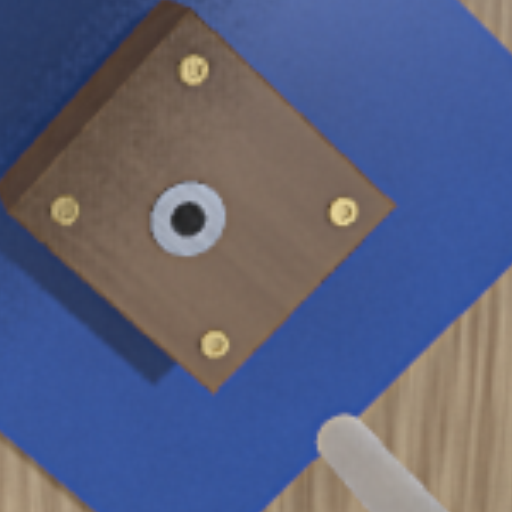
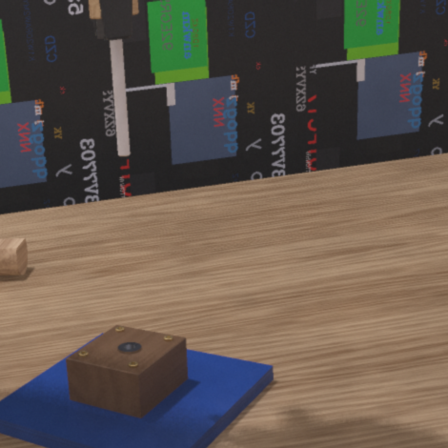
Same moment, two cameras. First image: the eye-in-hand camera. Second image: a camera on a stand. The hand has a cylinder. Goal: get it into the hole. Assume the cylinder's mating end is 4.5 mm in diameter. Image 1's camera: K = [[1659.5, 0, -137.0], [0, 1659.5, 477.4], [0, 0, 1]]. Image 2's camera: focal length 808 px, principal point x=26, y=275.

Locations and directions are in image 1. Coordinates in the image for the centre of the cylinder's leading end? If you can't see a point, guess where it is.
x=340, y=437

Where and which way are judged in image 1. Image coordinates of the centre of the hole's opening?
x=188, y=219

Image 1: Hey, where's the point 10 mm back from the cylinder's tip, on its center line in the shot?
x=374, y=475

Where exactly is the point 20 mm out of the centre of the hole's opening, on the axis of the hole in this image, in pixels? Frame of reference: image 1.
x=221, y=251

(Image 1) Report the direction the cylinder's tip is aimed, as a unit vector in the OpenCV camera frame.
[-0.02, -0.35, 0.94]

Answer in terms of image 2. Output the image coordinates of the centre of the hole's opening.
x=129, y=346

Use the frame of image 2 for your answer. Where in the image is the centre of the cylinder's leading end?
x=124, y=155

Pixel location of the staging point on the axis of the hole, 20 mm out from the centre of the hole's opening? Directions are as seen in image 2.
x=126, y=302

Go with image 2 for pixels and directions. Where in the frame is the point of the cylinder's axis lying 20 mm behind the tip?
x=120, y=103

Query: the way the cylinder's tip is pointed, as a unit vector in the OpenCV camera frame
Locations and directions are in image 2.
[0.11, 0.94, 0.32]

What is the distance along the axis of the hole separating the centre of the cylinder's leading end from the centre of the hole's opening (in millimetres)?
82

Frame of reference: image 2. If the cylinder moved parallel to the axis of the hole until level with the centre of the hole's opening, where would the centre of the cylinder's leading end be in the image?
x=138, y=348

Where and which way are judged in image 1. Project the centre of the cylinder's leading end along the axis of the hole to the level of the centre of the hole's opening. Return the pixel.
x=165, y=242

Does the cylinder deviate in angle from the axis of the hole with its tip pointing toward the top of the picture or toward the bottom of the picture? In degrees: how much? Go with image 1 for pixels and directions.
0.0°

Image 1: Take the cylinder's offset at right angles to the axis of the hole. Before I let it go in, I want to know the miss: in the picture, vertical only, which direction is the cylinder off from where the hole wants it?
Down
